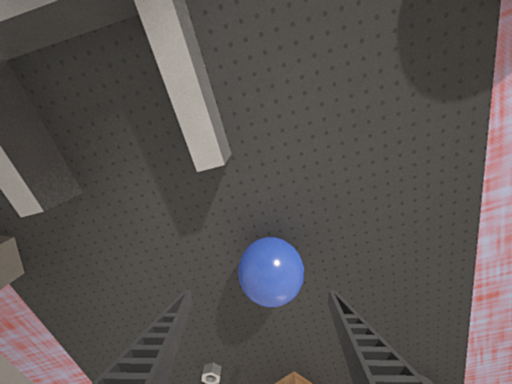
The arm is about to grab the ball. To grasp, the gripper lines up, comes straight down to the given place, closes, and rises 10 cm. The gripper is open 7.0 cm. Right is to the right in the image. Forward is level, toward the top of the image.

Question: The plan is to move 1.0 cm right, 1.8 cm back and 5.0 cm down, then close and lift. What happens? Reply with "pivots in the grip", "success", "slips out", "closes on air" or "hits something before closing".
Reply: success
